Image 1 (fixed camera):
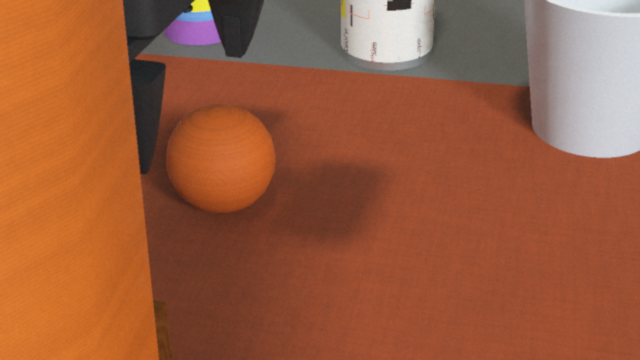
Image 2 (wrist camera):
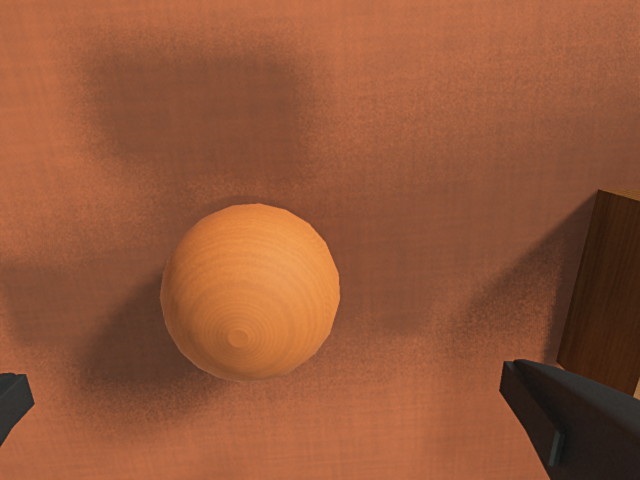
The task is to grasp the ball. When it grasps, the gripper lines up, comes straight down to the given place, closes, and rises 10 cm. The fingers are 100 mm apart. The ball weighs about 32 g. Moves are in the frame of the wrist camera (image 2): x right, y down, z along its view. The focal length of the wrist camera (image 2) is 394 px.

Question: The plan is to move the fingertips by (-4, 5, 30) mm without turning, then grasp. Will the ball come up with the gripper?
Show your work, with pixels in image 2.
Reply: Open fingertips: (95, 367) and (441, 358)
Their height above the table: 23 mm
Way in: clear.
The fingers overlap it by 13 mm from their tips.
They only catch its edge, so the first finger pushes it aside.
Answer: No.
